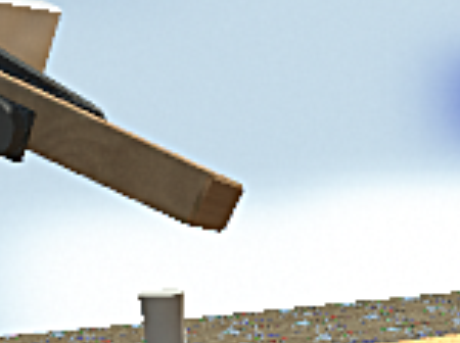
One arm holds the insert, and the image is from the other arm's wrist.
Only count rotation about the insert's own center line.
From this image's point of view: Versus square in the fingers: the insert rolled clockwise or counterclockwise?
Clockwise
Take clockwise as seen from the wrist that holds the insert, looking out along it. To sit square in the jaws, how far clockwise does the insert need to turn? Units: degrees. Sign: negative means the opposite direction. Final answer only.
+14
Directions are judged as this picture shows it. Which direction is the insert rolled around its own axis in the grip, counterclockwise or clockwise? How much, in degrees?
Clockwise, 14°
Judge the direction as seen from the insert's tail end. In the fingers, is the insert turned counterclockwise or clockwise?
Counterclockwise
